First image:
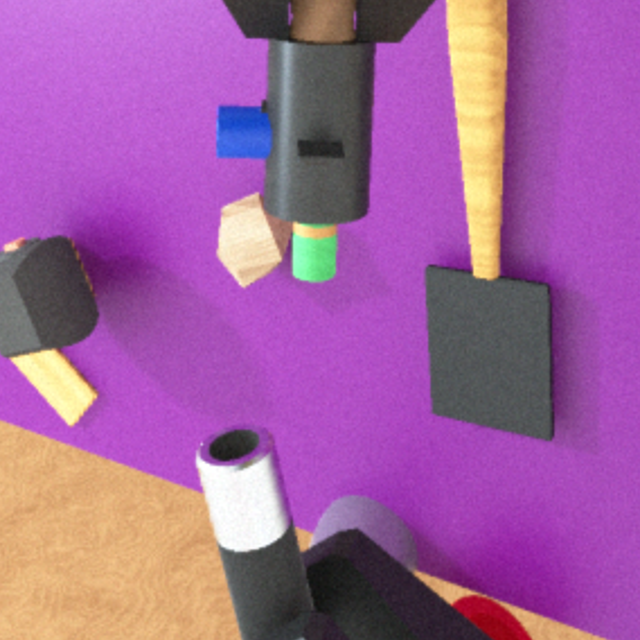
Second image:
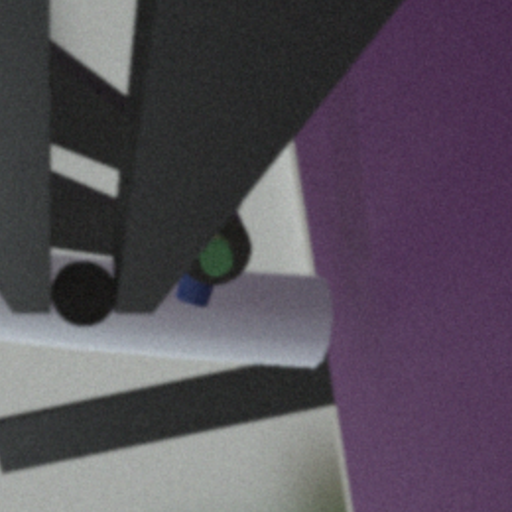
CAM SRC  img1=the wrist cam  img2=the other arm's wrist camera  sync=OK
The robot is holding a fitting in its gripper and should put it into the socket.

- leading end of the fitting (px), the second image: [217, 260]
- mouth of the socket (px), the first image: [234, 444]
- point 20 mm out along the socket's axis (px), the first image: [185, 246]
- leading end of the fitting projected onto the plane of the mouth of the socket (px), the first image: [326, 332]
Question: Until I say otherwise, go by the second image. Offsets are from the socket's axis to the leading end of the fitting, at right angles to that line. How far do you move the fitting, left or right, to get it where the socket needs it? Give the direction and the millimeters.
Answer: 20.1 mm left
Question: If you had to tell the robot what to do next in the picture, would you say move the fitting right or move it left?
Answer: I'd say move it left.
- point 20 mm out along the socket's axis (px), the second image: [75, 284]
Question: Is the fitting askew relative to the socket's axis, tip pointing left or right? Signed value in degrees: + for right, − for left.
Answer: -6
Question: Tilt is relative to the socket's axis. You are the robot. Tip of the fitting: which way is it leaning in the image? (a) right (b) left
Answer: b
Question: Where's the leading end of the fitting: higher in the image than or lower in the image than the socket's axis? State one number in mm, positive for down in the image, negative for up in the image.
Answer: -3.9
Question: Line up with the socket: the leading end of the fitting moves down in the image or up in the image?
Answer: down
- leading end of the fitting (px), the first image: [313, 273]
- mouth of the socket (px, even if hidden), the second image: [78, 288]
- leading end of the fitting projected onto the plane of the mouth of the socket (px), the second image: [225, 259]
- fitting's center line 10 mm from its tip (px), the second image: [213, 246]
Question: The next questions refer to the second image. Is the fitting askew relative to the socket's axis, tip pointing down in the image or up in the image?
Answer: down
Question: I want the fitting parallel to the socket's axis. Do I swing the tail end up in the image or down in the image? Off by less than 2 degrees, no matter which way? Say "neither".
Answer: down
